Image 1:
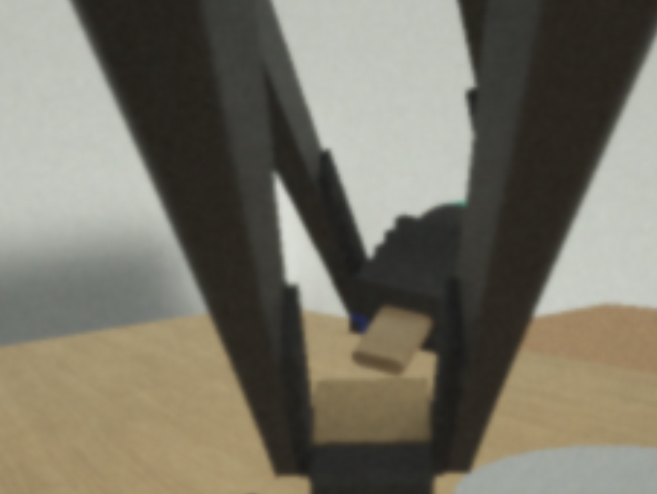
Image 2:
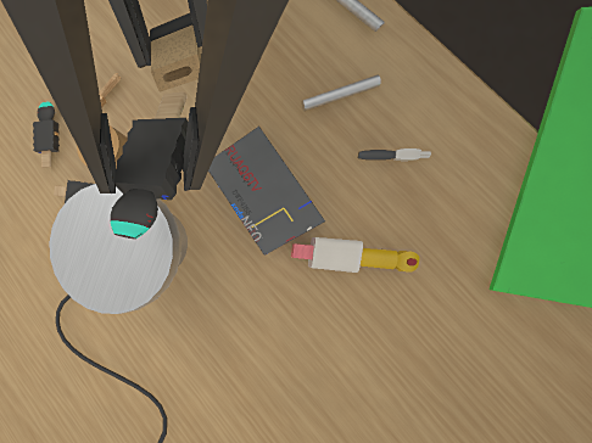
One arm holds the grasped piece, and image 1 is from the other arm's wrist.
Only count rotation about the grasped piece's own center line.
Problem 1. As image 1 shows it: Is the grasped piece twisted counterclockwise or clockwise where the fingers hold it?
clockwise
